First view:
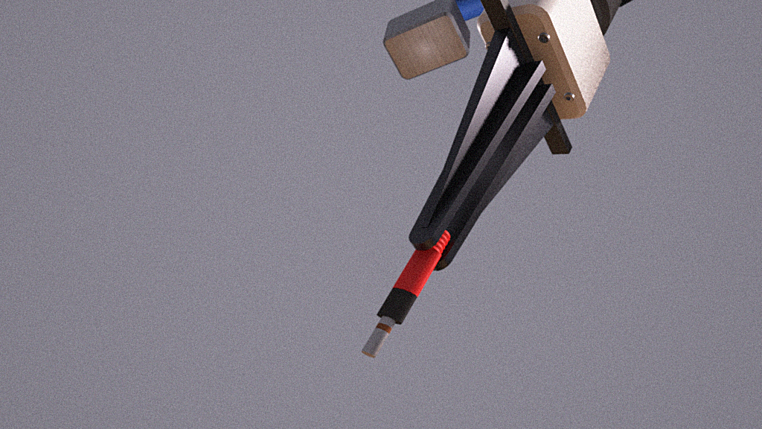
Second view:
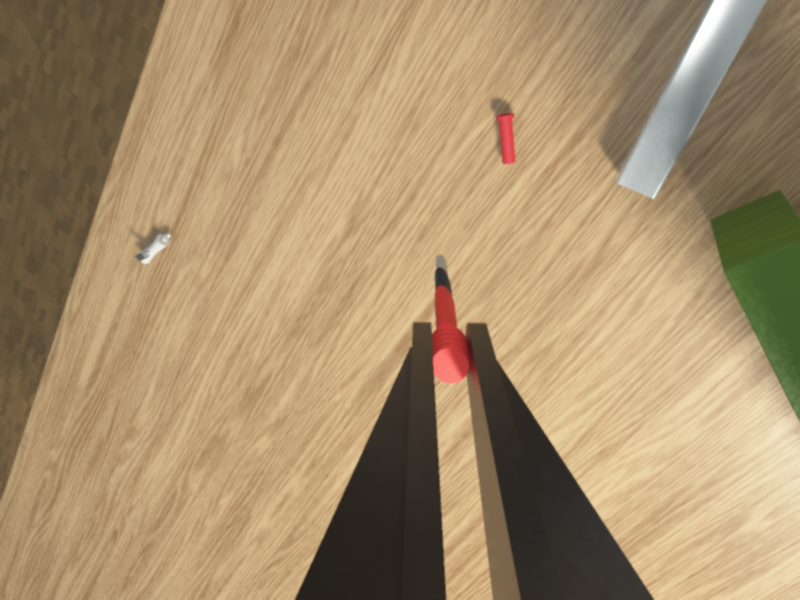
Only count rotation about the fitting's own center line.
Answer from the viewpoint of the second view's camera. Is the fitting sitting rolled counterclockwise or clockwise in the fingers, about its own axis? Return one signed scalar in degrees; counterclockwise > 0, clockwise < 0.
15
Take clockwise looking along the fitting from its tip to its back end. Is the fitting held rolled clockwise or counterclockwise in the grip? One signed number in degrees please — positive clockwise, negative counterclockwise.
15
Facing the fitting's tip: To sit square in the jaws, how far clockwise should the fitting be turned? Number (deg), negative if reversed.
-15
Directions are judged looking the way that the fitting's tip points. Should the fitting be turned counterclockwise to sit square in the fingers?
no
